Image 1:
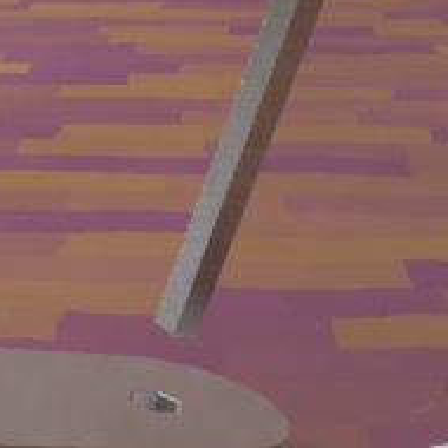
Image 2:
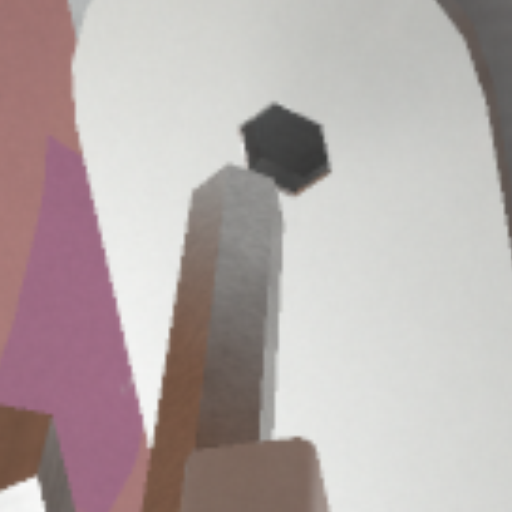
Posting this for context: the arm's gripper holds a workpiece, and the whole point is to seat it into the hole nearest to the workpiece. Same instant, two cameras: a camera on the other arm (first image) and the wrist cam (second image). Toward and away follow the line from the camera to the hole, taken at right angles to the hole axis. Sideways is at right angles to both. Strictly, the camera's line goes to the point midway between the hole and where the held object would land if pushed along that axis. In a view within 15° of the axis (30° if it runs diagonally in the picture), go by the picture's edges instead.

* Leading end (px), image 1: (176, 324)
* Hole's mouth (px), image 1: (154, 400)
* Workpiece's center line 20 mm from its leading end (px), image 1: (232, 173)
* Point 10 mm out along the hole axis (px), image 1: (172, 317)
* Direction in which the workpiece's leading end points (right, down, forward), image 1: [-0.28, 0.88, 0.39]
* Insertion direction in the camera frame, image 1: [-0.19, 0.97, 0.15]
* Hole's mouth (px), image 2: (284, 149)
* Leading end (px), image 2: (238, 204)
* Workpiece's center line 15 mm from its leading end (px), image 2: (225, 325)
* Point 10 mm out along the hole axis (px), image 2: (234, 220)
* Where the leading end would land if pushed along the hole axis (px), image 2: (283, 140)
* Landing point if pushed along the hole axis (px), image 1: (160, 401)
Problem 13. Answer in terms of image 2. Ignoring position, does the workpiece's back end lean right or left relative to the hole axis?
Right
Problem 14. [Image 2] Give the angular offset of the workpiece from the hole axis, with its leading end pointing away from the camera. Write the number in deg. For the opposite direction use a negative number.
+11
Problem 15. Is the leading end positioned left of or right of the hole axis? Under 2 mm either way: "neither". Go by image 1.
neither
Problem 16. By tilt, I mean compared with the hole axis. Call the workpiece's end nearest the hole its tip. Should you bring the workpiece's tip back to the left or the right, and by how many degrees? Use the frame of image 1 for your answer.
The right, 7°
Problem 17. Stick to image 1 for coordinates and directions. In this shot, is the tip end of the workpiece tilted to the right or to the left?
It's tilted to the left.
